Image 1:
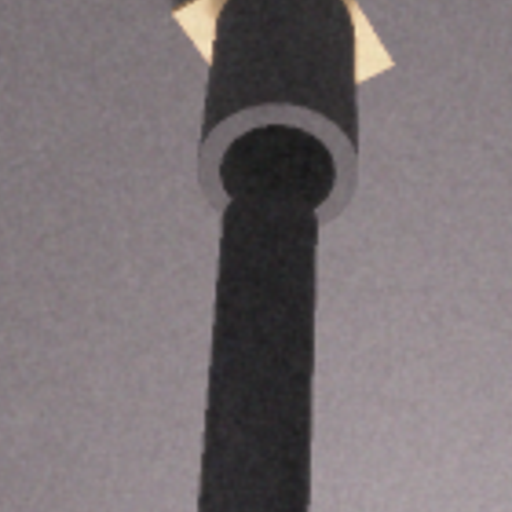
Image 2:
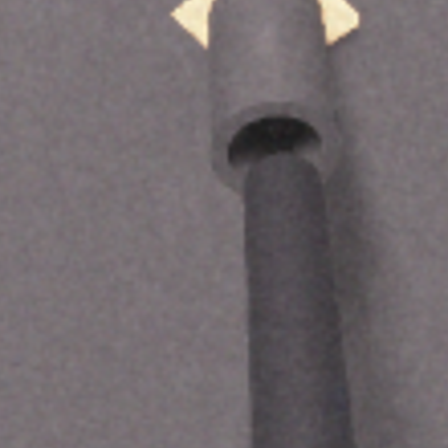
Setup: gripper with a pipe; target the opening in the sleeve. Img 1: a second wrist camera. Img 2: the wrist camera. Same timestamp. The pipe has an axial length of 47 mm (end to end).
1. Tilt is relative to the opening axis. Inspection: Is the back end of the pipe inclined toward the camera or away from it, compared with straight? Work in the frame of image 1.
The back end is inclined 10° away from the camera.
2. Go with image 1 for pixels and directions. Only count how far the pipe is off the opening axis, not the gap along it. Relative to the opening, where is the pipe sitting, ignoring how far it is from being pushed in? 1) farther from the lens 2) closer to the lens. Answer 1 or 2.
1
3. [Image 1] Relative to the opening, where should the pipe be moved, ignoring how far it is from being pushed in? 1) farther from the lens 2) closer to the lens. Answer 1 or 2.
2
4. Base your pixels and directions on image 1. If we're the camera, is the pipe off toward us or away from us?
away from us
